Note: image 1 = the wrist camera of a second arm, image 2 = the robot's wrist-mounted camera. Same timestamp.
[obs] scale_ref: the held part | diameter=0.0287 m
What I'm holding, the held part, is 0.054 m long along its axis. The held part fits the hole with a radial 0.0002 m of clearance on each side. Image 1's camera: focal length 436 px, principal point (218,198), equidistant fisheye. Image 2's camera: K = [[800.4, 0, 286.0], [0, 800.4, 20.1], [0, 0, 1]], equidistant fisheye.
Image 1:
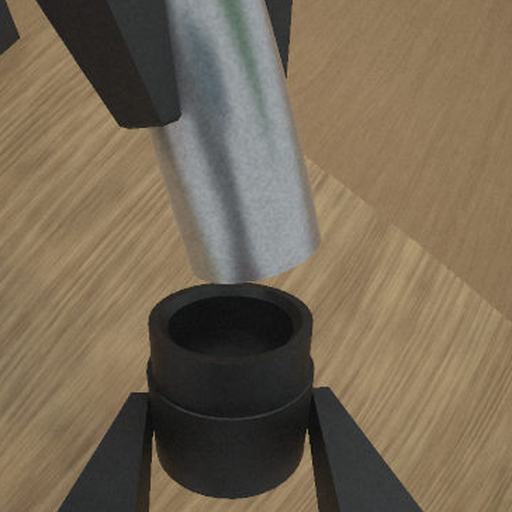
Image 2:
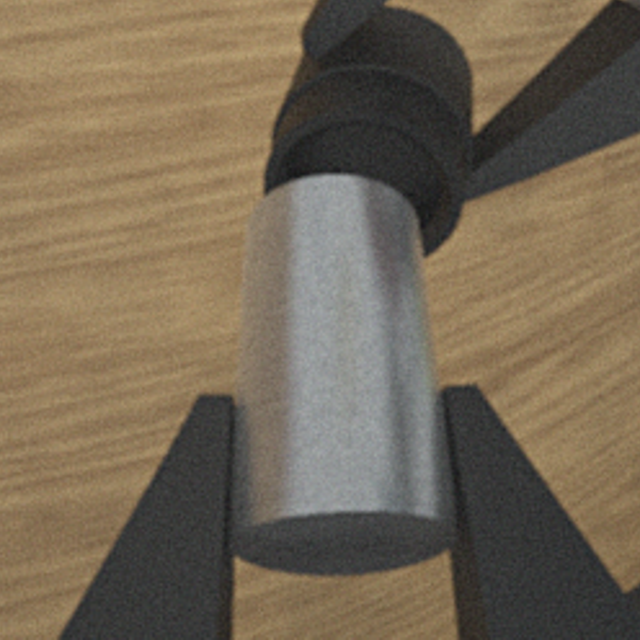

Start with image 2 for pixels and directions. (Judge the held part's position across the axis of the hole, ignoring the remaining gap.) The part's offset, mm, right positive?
-4 mm

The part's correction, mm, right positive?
4 mm

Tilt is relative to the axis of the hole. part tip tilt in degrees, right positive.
-12

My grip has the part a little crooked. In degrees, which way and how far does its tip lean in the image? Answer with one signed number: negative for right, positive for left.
12°

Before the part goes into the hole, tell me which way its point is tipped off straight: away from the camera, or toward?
Toward

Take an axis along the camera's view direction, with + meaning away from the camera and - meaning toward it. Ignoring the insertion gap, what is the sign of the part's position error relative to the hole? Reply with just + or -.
-

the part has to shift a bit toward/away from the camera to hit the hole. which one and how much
away, 4 mm
